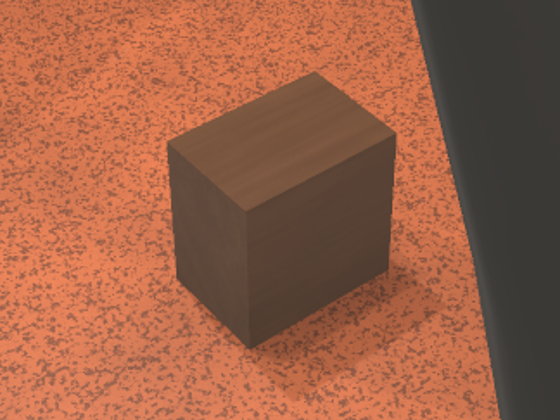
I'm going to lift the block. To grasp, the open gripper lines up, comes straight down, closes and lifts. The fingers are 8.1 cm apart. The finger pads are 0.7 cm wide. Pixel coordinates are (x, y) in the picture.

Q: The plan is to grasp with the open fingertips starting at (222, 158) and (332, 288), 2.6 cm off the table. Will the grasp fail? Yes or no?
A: No
